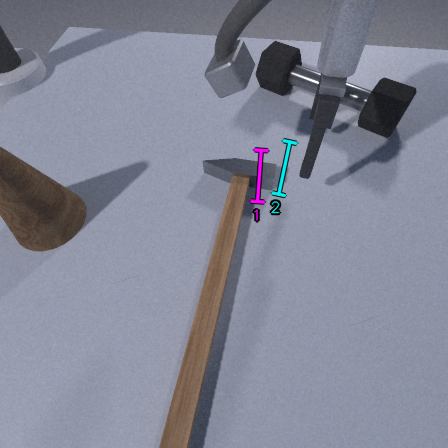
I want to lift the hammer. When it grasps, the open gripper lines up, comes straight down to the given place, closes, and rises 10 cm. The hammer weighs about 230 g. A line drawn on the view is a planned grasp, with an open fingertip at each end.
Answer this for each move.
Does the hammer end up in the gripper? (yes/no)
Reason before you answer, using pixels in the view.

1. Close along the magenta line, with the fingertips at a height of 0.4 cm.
Open fingertips: (257, 201) and (261, 150)
Way in: clear.
The fingers overlap it by 1.6 cm from their tips.
Width at the pads: 2.0 cm
Once gripped, the pads press on it head-on.
Weight: about 230 g
Center of mass: (240, 189), 2.8 cm horizontally from the middle of where it's gripped
The pads can hold that.
Answer: yes
